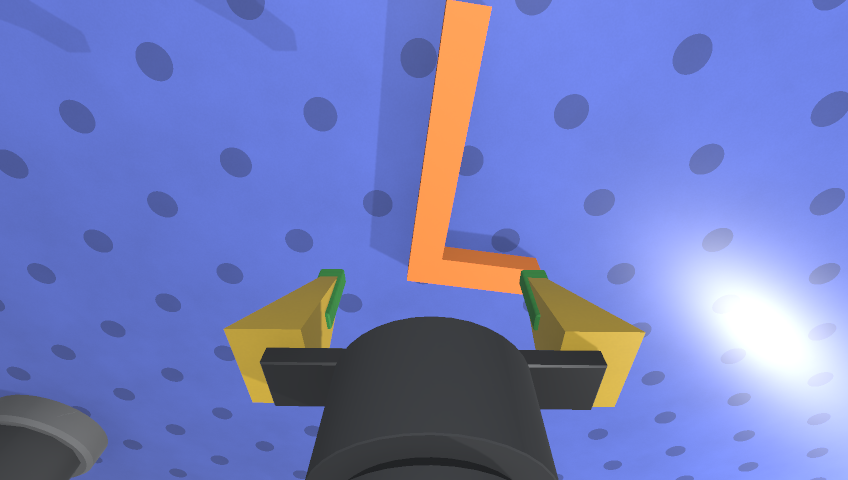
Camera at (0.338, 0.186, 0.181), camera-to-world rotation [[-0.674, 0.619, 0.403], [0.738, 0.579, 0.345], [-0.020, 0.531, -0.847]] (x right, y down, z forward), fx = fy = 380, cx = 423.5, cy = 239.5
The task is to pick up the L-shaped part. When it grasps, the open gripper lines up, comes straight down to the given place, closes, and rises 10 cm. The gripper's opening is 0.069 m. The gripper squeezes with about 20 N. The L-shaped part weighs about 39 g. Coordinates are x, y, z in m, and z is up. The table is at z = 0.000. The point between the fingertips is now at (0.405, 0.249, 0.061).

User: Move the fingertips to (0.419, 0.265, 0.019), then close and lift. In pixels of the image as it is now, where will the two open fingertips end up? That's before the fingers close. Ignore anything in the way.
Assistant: (370, 257) and (503, 258)

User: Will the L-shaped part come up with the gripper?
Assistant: No
